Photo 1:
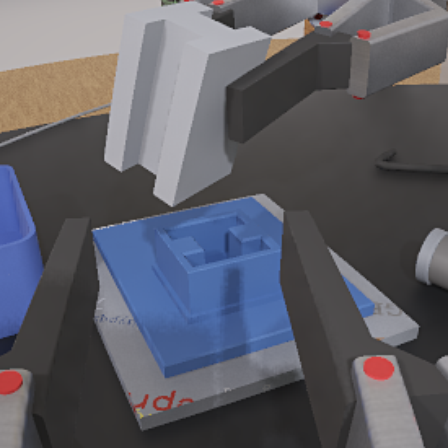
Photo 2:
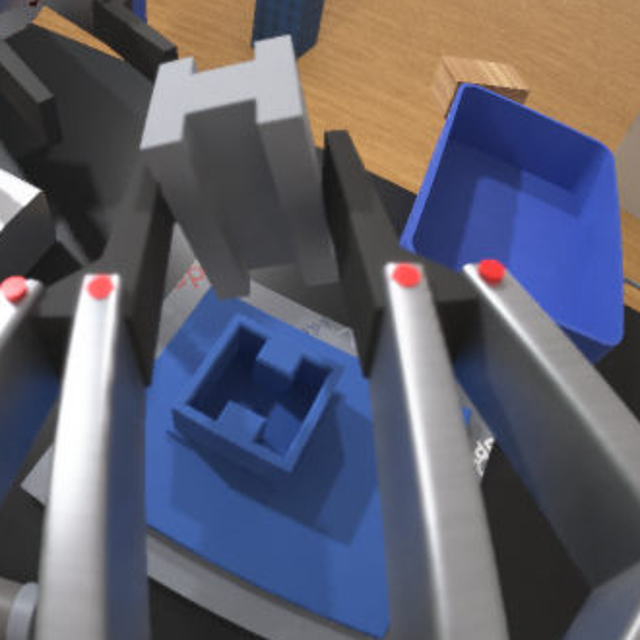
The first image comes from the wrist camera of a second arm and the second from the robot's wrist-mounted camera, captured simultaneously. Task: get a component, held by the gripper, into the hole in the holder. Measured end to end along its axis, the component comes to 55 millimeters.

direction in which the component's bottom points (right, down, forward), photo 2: [0.22, 0.66, 0.72]
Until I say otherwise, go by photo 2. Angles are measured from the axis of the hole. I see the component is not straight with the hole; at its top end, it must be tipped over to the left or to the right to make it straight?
It must be tipped to the right.
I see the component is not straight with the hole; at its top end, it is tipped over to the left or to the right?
It is tipped to the left.
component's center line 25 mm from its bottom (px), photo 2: (254,182)
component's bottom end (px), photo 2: (275,244)
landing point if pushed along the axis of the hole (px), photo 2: (261,317)
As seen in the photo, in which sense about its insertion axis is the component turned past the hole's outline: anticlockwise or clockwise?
anticlockwise
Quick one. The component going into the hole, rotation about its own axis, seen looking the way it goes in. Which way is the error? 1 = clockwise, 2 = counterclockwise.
2
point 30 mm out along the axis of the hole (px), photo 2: (272,346)
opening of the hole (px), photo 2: (261,388)
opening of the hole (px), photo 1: (216,237)
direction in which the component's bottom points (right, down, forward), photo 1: [-0.22, 0.65, 0.72]
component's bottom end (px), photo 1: (168,166)
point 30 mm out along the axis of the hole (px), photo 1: (215,171)
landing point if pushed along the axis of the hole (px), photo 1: (174,264)
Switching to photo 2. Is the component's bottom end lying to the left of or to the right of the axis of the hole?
left
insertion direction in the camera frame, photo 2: [-0.11, 0.66, 0.74]
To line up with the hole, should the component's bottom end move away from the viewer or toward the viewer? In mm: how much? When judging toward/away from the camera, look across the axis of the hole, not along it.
26.2 mm toward
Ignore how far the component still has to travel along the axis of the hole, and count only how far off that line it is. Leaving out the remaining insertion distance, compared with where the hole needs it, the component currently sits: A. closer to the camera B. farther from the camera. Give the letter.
B
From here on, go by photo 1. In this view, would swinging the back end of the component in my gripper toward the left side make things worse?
No
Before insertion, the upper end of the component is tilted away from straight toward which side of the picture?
Right
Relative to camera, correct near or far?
Far
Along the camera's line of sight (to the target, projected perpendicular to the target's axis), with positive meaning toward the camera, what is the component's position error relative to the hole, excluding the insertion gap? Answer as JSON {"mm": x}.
{"mm": 20.1}
